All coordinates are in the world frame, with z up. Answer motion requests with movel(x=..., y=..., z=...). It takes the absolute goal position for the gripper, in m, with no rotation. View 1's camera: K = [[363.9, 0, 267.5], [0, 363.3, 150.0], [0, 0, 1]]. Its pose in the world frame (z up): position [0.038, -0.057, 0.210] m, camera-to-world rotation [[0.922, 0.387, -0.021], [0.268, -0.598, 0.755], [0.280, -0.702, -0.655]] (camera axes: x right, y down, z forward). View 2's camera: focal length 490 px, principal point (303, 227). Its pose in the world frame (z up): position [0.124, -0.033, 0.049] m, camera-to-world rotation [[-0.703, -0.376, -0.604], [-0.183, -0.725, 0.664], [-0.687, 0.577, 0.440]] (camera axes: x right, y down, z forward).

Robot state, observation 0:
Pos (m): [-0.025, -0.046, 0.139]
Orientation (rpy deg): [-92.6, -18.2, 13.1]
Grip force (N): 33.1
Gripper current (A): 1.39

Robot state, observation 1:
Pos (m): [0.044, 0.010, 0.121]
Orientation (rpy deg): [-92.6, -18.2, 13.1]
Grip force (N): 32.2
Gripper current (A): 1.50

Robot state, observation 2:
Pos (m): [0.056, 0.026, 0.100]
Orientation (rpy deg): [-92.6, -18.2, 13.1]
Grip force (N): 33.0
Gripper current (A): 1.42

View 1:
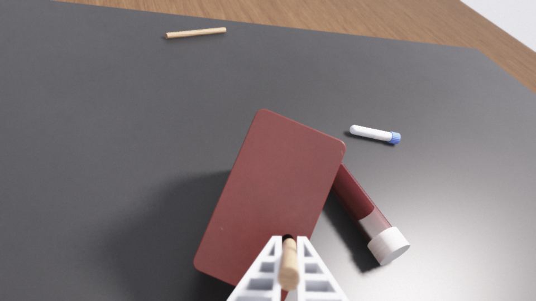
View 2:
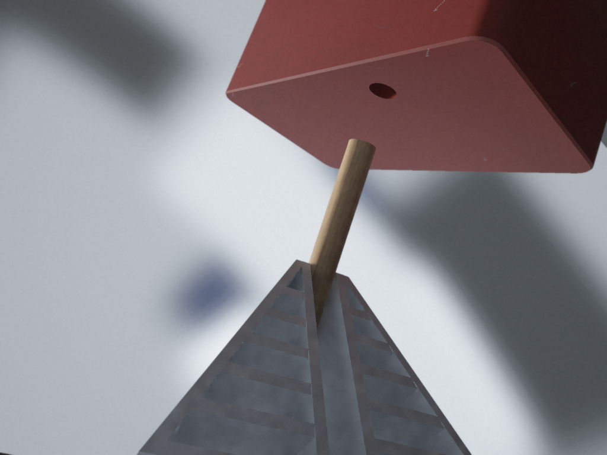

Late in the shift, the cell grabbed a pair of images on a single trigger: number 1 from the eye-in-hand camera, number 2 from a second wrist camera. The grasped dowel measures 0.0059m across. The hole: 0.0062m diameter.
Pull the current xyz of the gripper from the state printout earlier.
[0.056, 0.026, 0.100]
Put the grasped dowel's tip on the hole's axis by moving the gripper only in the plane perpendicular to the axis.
movel(x=0.056, y=0.026, z=0.100)
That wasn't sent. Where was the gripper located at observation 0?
[-0.025, -0.046, 0.139]
